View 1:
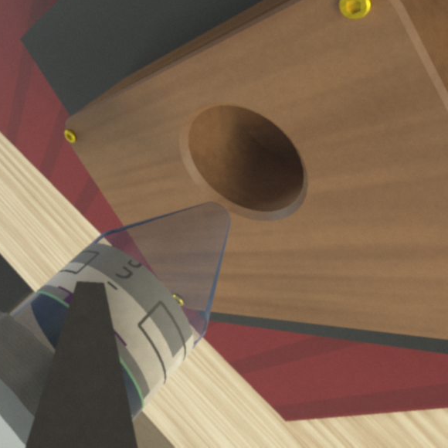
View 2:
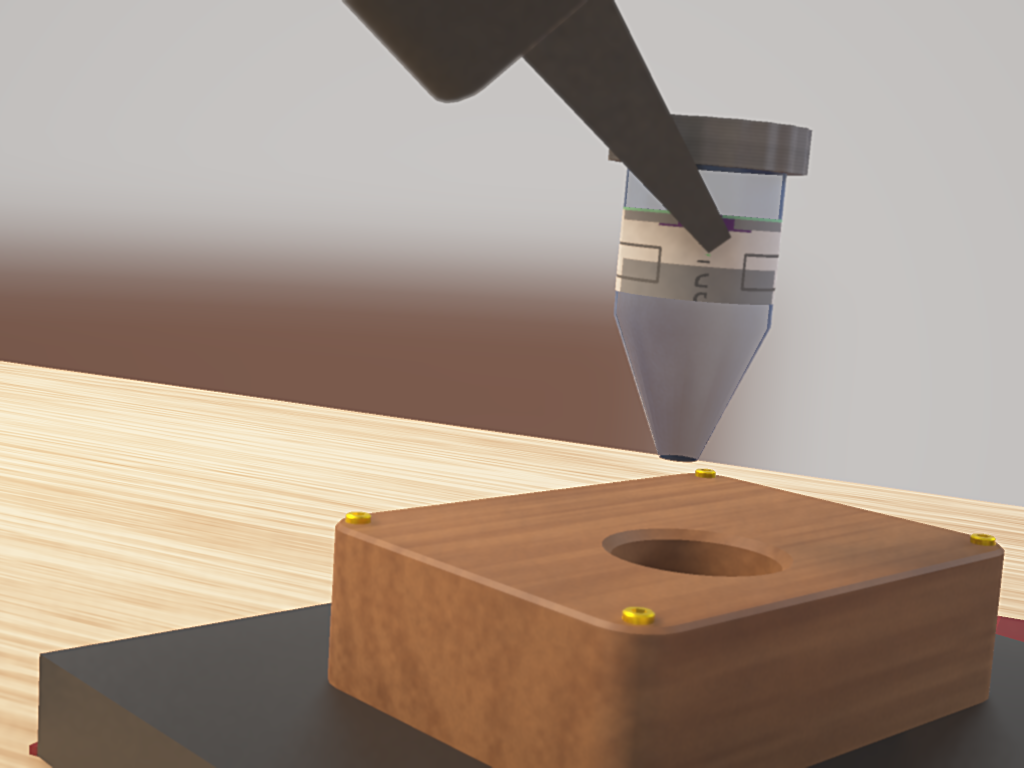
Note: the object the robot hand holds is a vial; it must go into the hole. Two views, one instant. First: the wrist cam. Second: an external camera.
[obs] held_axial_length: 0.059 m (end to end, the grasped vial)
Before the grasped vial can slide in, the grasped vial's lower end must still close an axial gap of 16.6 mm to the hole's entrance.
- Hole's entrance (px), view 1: x=237, y=164
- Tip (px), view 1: x=217, y=214
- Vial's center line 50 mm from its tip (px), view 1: x=57, y=378
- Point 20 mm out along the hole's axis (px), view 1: x=191, y=212
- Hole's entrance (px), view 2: x=696, y=551
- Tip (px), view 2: x=678, y=458
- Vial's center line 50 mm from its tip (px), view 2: x=705, y=177
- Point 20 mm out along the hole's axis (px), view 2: x=705, y=441
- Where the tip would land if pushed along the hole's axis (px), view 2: x=670, y=549
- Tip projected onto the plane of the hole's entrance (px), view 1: x=254, y=173

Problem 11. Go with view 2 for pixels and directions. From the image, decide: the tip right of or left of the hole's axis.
Left

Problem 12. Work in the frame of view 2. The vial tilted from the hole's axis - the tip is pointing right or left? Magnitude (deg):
Left, 1°

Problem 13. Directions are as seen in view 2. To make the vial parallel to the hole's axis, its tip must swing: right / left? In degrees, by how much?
Right, 1°

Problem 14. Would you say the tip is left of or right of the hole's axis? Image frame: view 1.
Right

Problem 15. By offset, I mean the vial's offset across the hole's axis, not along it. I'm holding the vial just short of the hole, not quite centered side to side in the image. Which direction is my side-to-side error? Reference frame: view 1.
Rightward.
